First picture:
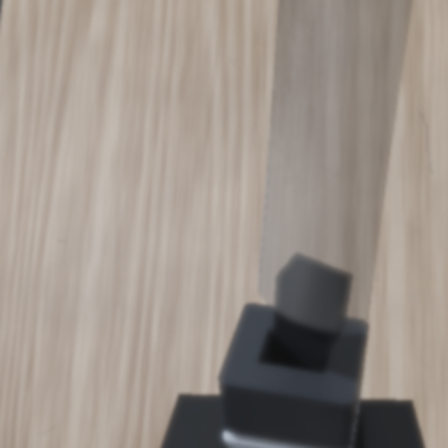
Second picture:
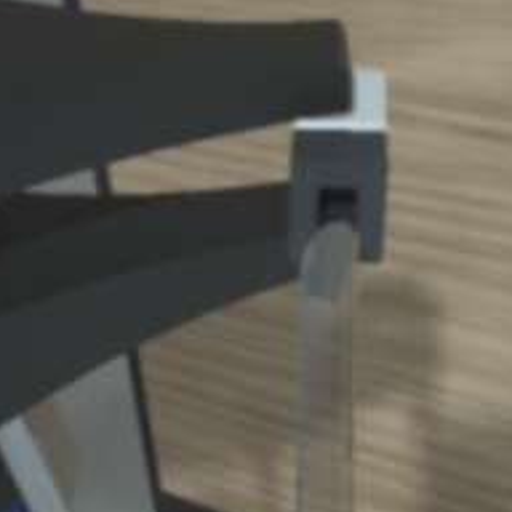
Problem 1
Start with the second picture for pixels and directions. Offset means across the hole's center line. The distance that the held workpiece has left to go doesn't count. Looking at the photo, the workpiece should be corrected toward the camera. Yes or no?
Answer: Yes

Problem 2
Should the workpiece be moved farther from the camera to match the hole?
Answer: No

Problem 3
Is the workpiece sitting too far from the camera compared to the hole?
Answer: Yes

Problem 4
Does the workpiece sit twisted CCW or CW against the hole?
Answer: It sits twisted 16° CW.

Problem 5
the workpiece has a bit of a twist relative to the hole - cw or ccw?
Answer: cw

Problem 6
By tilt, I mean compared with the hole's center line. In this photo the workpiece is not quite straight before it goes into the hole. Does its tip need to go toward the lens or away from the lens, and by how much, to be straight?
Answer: Away from the lens, 3°

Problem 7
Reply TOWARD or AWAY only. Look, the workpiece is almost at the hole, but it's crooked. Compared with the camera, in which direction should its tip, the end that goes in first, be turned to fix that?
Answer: AWAY

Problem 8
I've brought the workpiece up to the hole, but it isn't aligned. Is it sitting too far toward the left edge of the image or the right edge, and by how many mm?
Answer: The left edge, 0.8 mm

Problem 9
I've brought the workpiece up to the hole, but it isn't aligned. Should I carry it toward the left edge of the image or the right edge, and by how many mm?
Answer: The right edge, 0.8 mm
